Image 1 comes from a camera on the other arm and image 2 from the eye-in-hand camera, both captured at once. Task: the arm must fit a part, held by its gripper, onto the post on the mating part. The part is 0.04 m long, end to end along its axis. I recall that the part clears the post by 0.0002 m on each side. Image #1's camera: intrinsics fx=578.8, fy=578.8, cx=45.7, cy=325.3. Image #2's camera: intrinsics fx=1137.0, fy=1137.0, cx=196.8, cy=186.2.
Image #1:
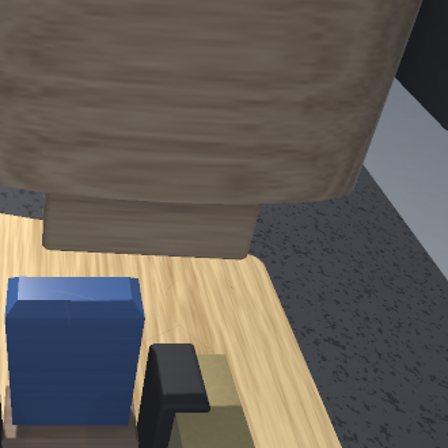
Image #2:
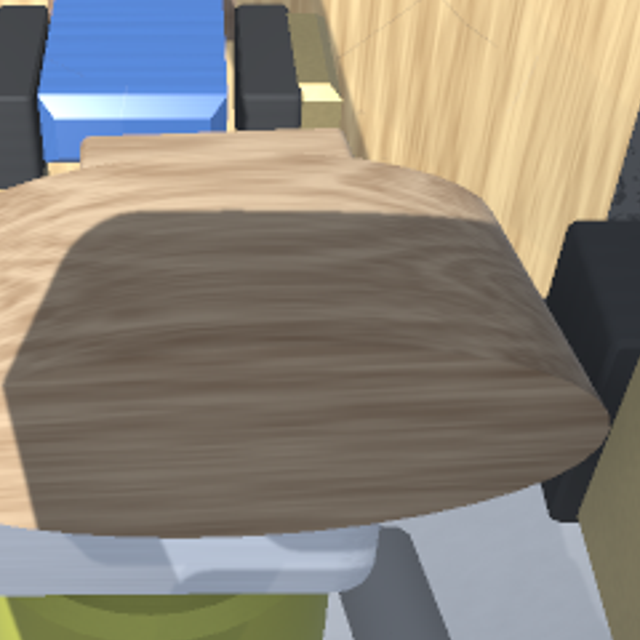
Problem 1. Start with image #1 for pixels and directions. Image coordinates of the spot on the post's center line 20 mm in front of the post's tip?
[78, 176]
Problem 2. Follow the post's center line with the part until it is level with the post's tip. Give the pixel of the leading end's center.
[130, 287]
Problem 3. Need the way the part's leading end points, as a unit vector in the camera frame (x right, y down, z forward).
[-0.05, 0.83, 0.56]
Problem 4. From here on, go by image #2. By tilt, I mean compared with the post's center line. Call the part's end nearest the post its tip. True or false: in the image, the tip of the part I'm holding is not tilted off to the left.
False
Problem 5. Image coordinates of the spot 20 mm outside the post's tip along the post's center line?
[127, 254]
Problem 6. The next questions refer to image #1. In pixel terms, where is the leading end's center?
[138, 231]
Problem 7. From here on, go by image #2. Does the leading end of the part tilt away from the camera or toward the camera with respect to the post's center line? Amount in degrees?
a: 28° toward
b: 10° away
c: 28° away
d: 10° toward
b
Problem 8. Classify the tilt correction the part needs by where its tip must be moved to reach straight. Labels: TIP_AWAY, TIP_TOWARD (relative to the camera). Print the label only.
TIP_TOWARD
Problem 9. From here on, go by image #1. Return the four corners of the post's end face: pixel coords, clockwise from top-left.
[19, 276], [129, 276], [132, 300], [17, 300]
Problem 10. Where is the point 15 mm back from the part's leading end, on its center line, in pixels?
[154, 127]
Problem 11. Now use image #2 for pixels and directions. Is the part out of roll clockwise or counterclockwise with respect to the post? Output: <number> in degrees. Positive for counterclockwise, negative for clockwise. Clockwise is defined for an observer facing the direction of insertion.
0
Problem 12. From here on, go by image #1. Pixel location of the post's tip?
[74, 288]
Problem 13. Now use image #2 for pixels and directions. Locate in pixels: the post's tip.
[133, 139]
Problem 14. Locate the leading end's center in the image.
[213, 196]
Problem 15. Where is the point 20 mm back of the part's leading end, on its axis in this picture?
[229, 300]
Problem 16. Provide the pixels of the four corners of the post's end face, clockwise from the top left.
[54, 119], [210, 118], [210, 158], [58, 159]
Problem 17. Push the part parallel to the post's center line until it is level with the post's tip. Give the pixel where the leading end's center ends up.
[211, 137]
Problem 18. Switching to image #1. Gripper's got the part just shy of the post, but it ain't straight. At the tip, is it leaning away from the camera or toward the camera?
Toward
